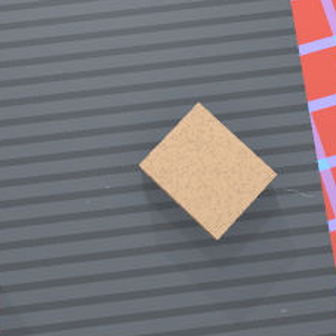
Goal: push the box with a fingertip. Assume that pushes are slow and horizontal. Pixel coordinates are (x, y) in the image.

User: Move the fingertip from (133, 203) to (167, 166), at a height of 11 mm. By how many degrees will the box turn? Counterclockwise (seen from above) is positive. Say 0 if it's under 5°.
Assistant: -18
